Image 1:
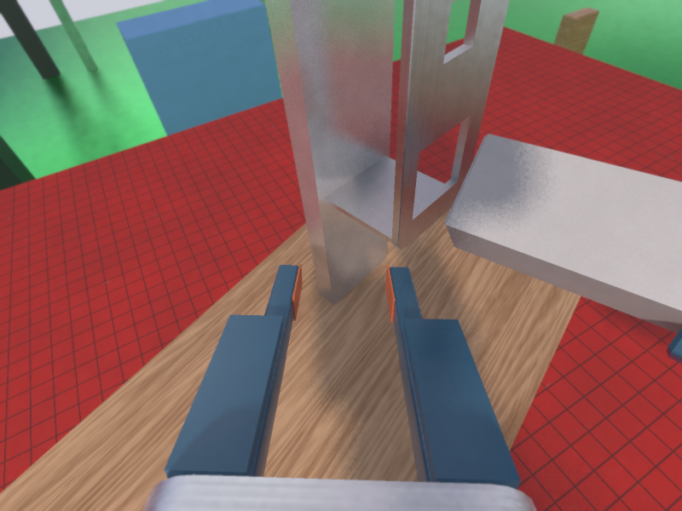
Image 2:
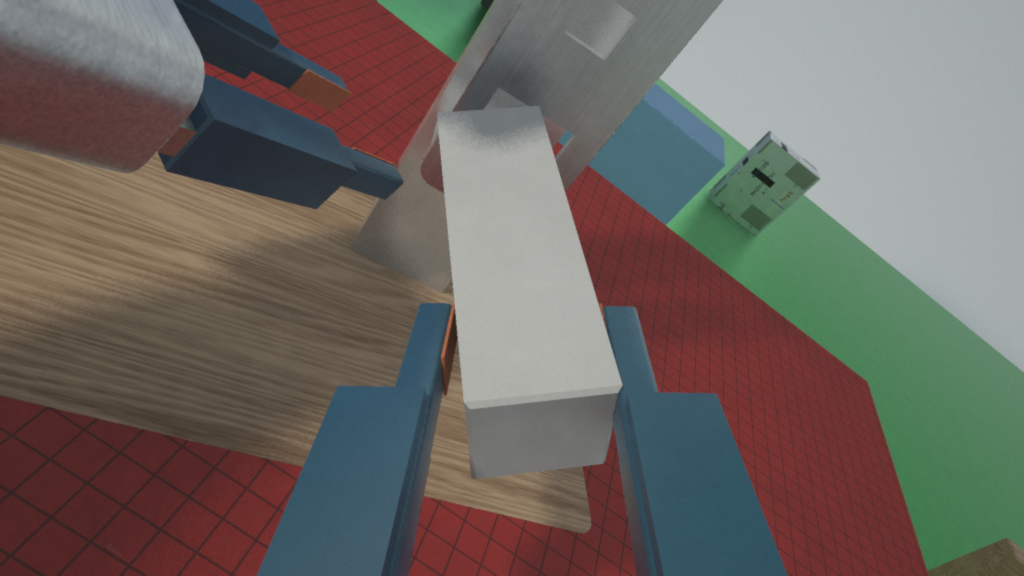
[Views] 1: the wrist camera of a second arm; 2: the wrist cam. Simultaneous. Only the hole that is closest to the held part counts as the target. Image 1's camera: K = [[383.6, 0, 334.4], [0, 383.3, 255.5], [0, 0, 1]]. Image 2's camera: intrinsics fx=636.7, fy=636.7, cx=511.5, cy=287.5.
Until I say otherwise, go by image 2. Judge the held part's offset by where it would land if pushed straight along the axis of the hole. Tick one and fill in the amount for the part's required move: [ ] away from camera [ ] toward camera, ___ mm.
Away from camera, 8.5 mm
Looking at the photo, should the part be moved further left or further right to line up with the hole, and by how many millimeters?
Further right, 9.2 mm
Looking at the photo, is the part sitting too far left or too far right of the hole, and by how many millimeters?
Too far left, 9.2 mm
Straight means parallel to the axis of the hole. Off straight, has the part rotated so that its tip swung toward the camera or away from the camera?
Toward the camera
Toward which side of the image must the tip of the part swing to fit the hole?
Right
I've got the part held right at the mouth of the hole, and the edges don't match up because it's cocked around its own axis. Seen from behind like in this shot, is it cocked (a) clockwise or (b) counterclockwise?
b
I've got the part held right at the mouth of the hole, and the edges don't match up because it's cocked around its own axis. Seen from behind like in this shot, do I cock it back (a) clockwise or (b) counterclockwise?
a
